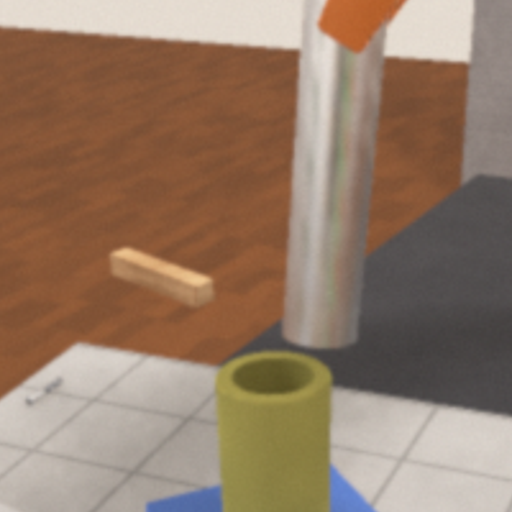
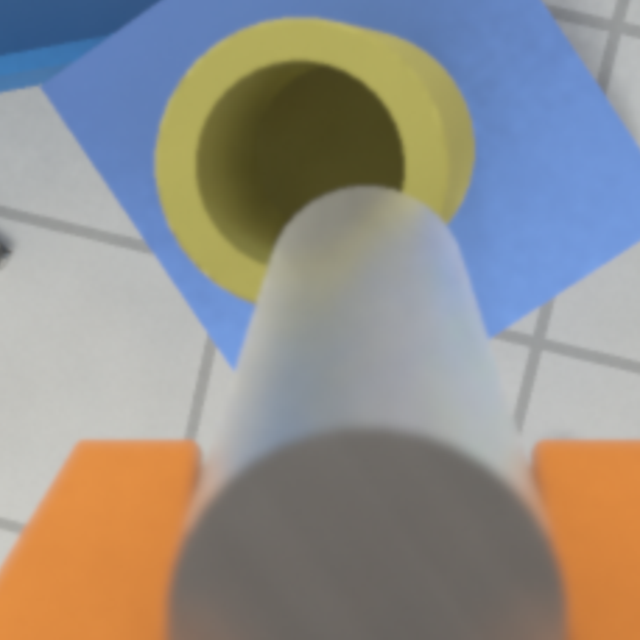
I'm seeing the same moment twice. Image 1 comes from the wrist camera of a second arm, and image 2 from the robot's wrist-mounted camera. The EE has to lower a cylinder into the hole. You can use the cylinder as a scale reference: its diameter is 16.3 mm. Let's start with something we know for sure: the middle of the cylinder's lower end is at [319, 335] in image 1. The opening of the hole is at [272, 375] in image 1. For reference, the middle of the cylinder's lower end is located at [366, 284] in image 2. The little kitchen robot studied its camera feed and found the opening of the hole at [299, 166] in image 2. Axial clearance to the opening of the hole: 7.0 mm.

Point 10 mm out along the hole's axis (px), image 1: [271, 333]
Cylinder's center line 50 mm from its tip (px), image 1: [339, 93]
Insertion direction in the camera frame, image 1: [0.03, 0.84, 0.55]
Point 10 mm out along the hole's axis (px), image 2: [281, 172]
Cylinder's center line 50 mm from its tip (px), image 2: [366, 439]
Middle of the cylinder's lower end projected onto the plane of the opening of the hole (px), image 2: [376, 275]
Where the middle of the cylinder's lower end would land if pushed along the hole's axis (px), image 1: [319, 365]

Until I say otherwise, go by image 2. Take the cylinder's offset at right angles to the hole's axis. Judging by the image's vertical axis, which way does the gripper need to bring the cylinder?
Up

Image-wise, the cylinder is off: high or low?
Low

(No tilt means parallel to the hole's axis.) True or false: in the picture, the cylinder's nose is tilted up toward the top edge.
True

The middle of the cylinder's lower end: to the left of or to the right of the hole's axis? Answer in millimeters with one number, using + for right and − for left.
6.6

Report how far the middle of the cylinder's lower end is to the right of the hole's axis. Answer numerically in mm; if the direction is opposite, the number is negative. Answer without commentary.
6.6
